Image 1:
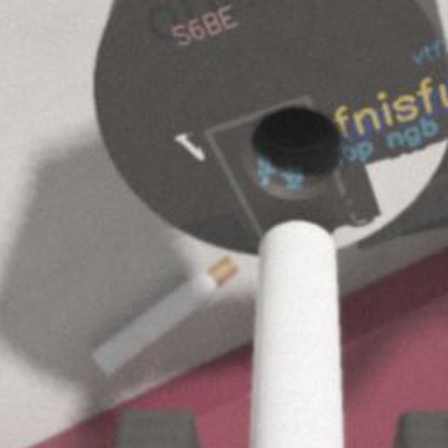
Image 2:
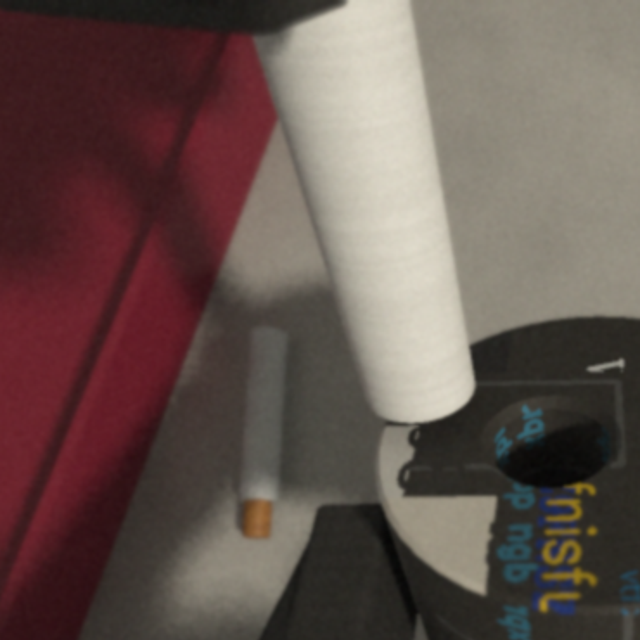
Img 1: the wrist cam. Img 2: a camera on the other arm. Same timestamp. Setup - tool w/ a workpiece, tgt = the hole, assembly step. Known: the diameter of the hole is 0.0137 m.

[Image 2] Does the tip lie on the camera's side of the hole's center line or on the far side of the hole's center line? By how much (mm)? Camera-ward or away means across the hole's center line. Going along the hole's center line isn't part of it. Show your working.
Image 2: tip at (421, 388), hole at (551, 438)
Image 1: tip at (296, 252), hole at (296, 154)
Let g be the gap along the axis, d the offset away from image 2's camera, and s the offset to the right in image 2
s ≈ -13.6 mm
In image 2 it looks 6.8 mm out along the axis: 0.76 g + 0.64 d + 0.07 s = 6.8
In image 1 it looks 0.2 mm across the axis (right is positive): -0.85 d - 0.53 s = 0.2
Solving: g = 3.3 mm, d = 8.2 mm
Answer: 8.2 mm to the far side
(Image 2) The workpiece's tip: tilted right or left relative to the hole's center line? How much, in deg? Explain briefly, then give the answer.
Tip at (421, 388)
30 mm back along its center line: (350, 95)
If it were straight, that would be at (350, 95)
The difference has a component of 0.0 px left
At about 12.3 px/mm, that's 0.0 / 12.3 = 0.0 mm
Its back end leans asin(0.0 / 30) = 0° that way
Answer: 0 deg
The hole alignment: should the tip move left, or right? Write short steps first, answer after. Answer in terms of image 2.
Tip at (421, 388), hole at (551, 438)
Gap along the axis ≈ 3.2 mm
Pushed straight in, it lands at (426, 410)
Its miss has a component of 118.9 px left
Scale that way ≈ 8.73 px/mm
Offset = 118.9 / 8.73 = 13.6 mm
Answer: right
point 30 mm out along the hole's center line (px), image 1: (295, 304)
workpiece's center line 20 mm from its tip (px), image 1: (296, 346)
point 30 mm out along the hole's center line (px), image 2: (529, 158)
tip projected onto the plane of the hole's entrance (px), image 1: (296, 238)
